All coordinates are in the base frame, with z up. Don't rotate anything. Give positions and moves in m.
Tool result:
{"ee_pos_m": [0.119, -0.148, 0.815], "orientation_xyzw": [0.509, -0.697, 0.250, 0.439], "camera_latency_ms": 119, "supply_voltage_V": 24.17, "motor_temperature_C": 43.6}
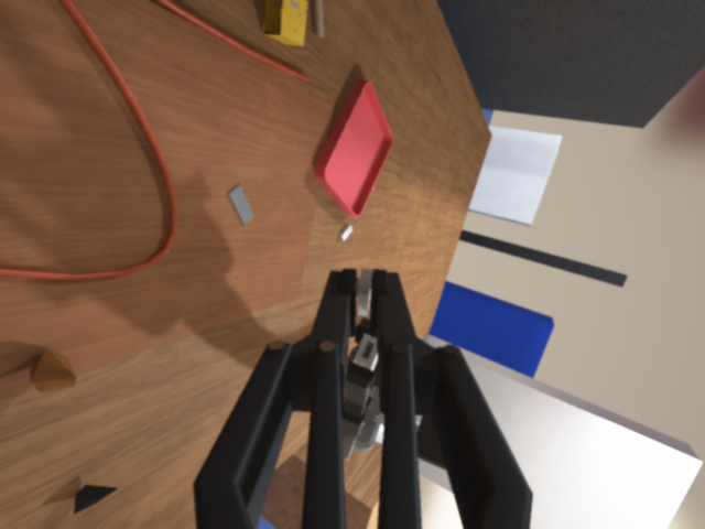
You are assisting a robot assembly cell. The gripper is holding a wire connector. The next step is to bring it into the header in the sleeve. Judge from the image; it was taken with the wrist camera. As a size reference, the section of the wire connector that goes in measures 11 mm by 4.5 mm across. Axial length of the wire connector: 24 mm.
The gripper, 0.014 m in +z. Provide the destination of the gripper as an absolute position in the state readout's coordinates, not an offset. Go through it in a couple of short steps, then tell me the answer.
Now at [0.119, -0.148, 0.815]
Move by [0.000, 0.000, 0.014]
x: 0.119 + 0.000 = 0.119
y: -0.148 + 0.000 = -0.148
z: 0.815 + 0.014 = 0.829
Answer: [0.119, -0.148, 0.829]
